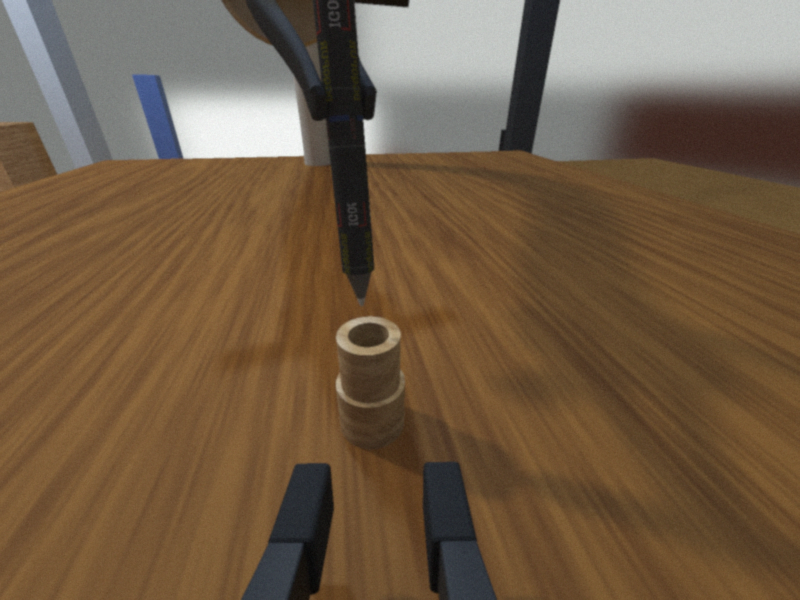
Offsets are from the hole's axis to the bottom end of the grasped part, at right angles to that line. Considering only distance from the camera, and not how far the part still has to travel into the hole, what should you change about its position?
Move it closer to the camera

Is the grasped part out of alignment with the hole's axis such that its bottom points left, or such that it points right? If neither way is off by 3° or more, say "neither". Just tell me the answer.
neither

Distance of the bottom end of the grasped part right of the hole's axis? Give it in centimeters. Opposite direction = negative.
-0.2

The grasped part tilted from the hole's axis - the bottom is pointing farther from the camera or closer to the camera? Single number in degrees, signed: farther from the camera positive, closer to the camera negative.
-9.3
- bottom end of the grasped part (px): (361,305)
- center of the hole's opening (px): (368,334)
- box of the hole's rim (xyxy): [347, 322, 389, 347]
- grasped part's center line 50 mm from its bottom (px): (347,153)
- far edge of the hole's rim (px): (367,322)
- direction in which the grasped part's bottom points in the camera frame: [0.05, 0.93, 0.36]
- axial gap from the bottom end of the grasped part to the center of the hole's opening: 1.1 cm
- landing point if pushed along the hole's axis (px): (363,330)
